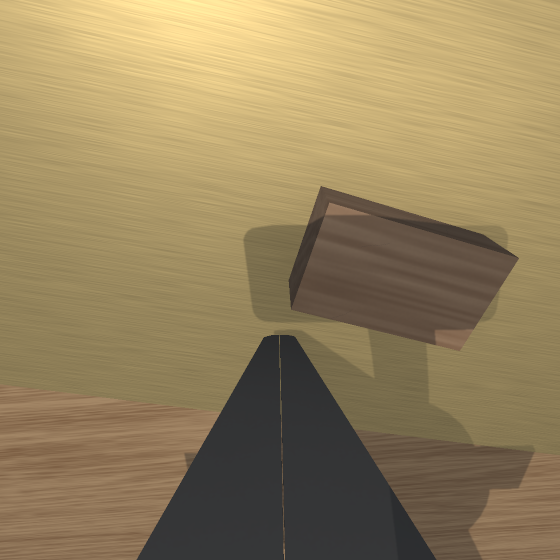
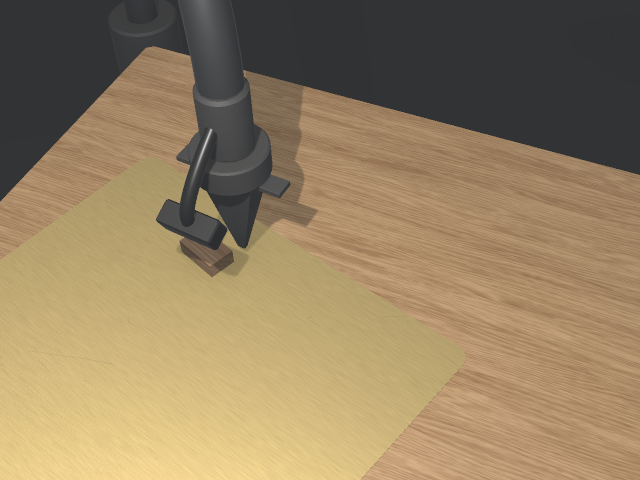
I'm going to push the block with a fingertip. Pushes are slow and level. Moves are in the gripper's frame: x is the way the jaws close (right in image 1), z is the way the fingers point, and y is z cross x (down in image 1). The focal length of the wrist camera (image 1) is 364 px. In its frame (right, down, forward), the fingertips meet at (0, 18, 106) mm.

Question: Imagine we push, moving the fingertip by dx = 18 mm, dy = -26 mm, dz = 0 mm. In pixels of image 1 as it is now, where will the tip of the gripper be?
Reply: (346, 256)

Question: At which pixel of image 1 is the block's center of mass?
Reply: (391, 270)

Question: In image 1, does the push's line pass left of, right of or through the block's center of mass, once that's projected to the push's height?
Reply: Left of it

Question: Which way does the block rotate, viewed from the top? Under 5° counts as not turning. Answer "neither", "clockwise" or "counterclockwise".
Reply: clockwise
